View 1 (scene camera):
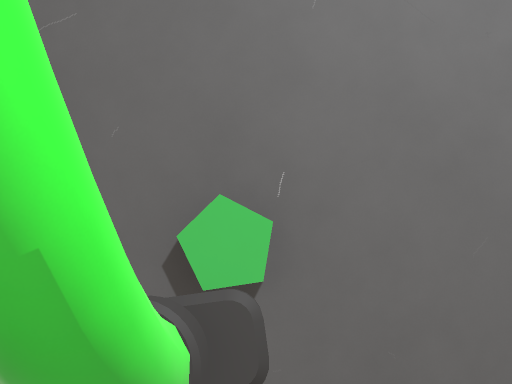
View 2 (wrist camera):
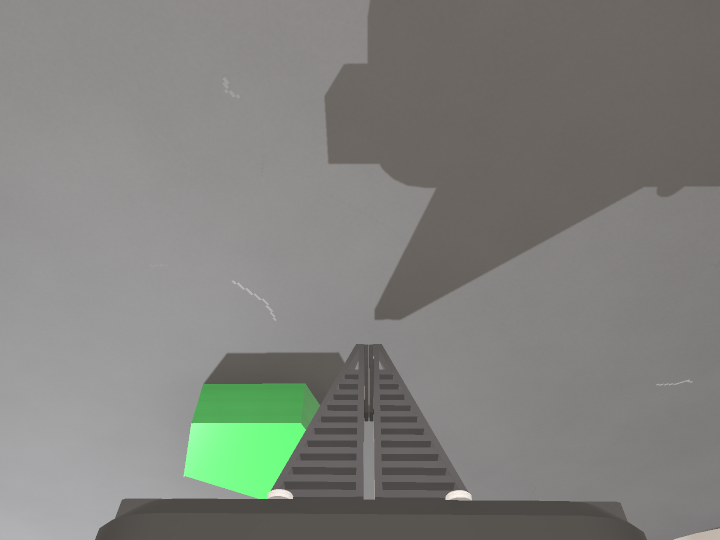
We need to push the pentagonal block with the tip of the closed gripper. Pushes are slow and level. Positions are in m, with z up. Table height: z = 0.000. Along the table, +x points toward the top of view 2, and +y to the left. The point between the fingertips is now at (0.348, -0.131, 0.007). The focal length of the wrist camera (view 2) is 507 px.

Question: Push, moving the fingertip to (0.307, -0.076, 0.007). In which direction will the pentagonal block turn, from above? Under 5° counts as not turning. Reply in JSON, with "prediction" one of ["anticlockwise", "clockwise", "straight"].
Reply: {"prediction": "anticlockwise"}
